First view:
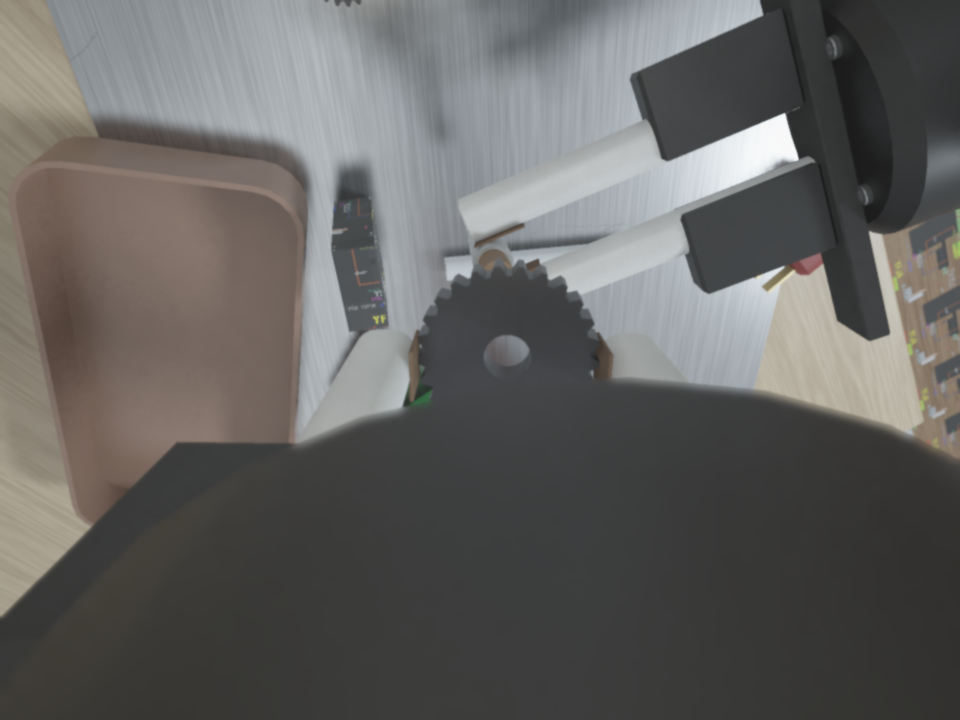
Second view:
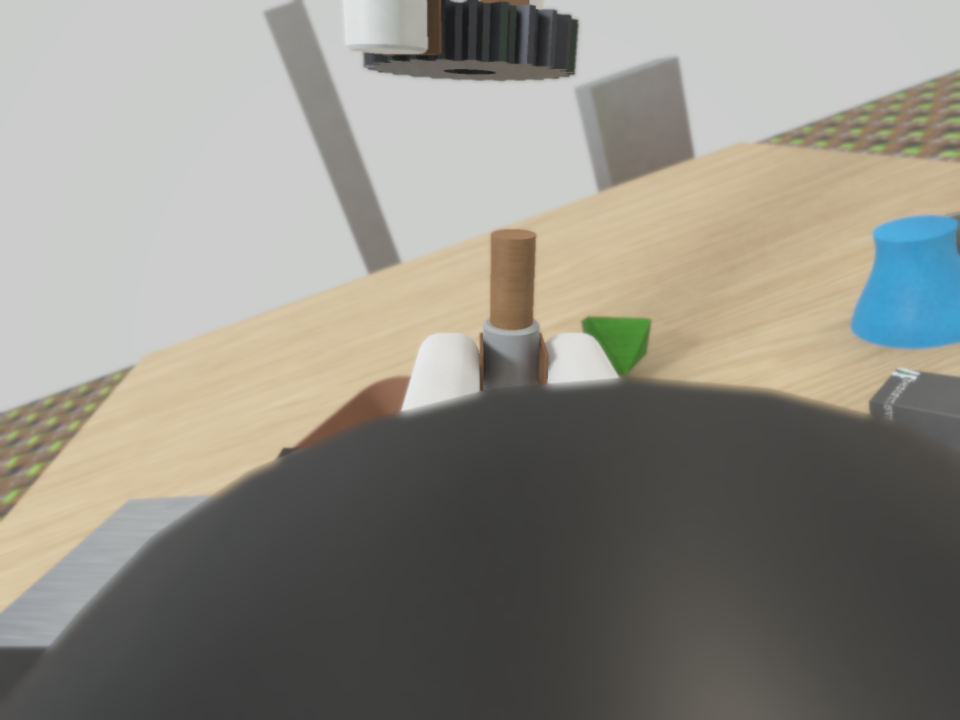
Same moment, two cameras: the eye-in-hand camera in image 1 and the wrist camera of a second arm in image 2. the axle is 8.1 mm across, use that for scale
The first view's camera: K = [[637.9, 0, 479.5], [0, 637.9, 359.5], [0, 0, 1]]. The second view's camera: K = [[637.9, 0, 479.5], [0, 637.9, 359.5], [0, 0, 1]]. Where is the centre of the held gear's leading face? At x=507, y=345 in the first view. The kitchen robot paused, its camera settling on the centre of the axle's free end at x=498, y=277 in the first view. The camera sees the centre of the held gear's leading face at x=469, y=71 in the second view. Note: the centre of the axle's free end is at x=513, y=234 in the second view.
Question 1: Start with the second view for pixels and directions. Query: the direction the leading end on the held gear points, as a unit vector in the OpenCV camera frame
[-0.03, 0.94, 0.33]
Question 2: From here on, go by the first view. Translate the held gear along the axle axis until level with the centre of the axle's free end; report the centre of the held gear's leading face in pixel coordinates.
x=498, y=312
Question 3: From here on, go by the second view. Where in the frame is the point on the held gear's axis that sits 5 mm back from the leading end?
x=470, y=38
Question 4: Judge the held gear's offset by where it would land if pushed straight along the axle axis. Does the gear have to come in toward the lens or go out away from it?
in
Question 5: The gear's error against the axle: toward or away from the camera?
Away
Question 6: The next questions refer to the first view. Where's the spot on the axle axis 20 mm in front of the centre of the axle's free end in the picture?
x=505, y=297
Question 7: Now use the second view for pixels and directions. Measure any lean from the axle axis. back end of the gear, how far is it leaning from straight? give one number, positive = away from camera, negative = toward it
+5°
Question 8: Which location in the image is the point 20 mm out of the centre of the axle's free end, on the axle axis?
x=516, y=113
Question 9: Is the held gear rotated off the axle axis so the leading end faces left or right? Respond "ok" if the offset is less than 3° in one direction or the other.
ok
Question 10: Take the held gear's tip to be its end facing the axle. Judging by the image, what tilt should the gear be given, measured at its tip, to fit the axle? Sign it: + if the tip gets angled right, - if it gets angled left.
2°
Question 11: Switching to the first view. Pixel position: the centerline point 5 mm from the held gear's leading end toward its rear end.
x=507, y=353
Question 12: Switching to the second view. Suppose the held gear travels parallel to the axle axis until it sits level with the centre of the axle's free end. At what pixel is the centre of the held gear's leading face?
x=470, y=230
